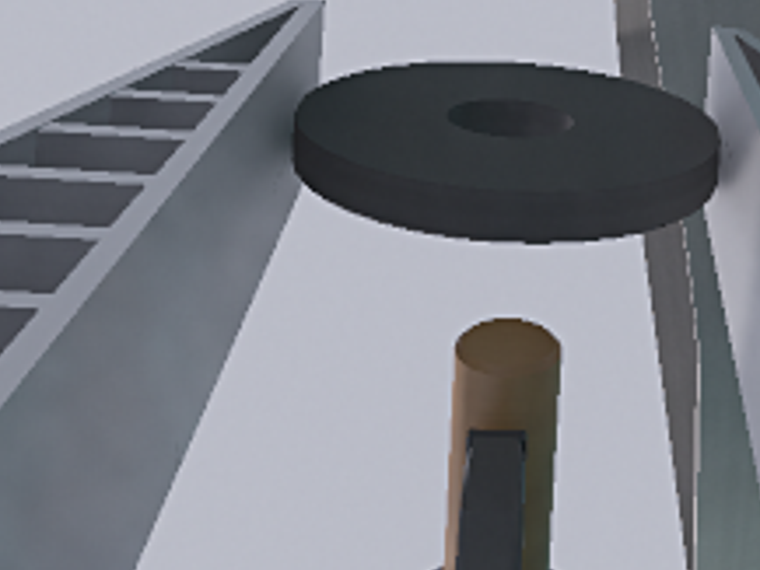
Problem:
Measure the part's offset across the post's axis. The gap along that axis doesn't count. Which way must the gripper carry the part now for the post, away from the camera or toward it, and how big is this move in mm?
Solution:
Toward the camera, 26.9 mm.
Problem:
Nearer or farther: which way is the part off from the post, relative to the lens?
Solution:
Farther
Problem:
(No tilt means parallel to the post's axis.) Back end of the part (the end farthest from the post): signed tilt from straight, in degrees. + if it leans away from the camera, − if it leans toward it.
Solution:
5°
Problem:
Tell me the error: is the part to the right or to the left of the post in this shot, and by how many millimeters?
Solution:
To the left, 0.9 millimeters
